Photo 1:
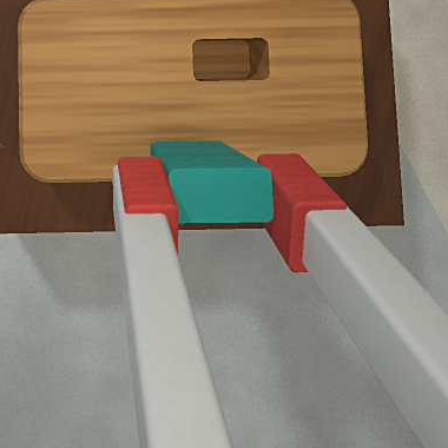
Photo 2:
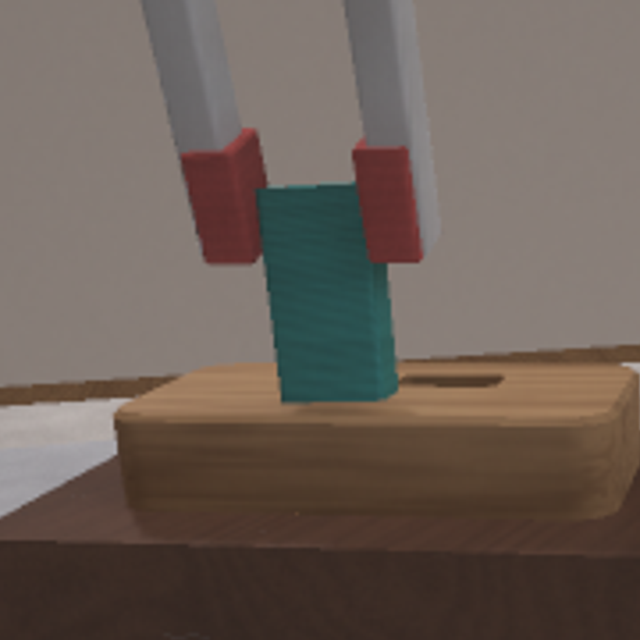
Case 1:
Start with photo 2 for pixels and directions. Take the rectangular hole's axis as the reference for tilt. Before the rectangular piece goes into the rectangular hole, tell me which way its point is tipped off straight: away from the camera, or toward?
Toward
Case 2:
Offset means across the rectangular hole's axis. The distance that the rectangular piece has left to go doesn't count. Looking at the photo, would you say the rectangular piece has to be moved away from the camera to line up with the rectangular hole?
Yes
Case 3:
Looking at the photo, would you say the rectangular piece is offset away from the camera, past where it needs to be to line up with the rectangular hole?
No
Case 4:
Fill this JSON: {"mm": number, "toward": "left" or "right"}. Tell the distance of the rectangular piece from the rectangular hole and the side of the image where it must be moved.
{"mm": 21, "toward": "right"}
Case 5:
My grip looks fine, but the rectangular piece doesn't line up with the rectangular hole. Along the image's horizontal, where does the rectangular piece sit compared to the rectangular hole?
To the left of it.
